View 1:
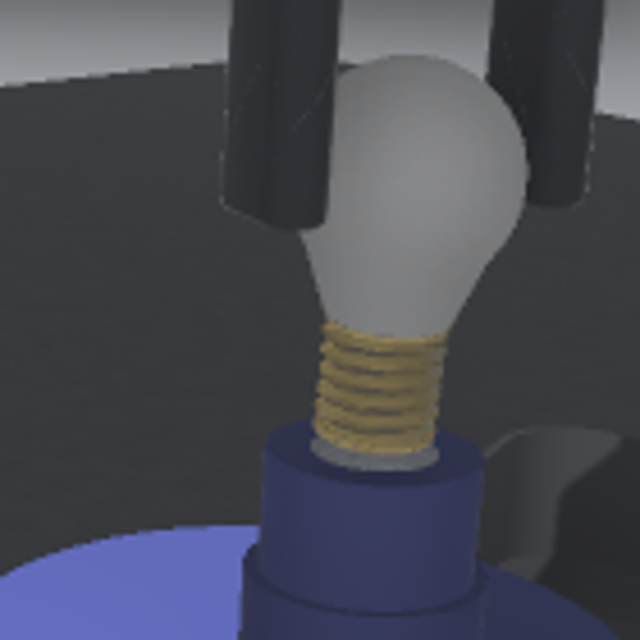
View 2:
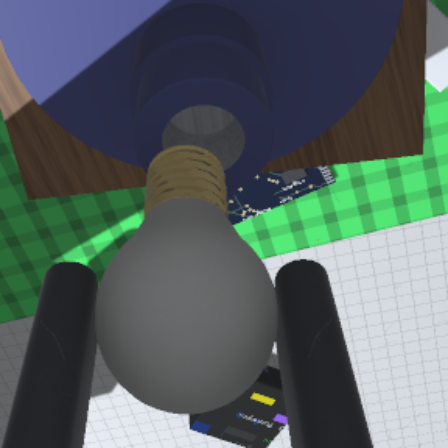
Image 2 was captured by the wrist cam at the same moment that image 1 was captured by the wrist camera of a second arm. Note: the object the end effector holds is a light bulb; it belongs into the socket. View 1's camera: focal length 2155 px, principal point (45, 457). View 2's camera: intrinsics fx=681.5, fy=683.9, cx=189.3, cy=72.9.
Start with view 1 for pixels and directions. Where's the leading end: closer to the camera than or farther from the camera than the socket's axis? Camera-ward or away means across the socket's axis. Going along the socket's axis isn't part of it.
closer
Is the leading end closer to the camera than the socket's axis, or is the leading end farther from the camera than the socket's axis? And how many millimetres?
6.5 mm closer
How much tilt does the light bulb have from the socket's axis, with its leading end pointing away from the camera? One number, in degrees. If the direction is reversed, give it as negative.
4
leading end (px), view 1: (373, 432)
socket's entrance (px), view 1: (374, 449)
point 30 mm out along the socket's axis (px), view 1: (391, 240)
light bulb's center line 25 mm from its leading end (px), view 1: (395, 257)
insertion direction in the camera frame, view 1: [-0.02, 0.94, 0.34]
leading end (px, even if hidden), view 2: (185, 173)
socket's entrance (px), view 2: (203, 141)
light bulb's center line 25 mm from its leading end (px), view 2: (186, 262)
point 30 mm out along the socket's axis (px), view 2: (208, 232)
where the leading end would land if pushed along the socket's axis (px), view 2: (185, 161)
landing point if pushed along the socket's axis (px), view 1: (370, 464)
